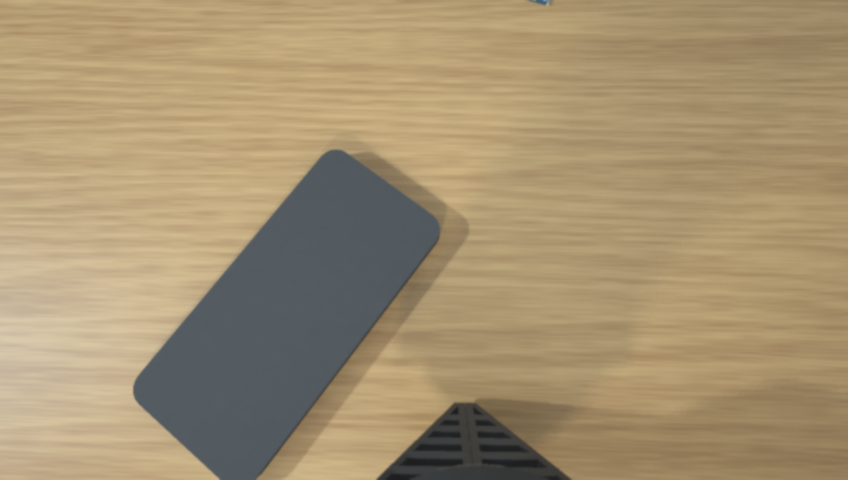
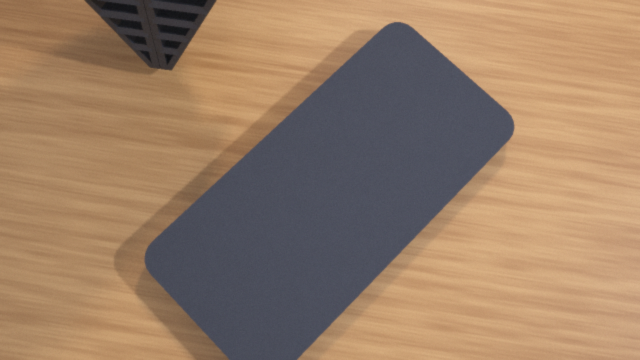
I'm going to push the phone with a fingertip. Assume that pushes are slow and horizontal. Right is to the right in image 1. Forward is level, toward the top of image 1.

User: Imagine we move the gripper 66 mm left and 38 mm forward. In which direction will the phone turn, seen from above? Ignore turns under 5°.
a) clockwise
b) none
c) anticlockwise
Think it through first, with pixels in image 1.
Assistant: The push goes from [464, 409] to [307, 313].
In image 1, it goes mostly left.
The center of mass is at [293, 306].
The push's line passes through the center of mass.
Pushing left, through the center of mass, slides it with almost no turn.
Answer: b
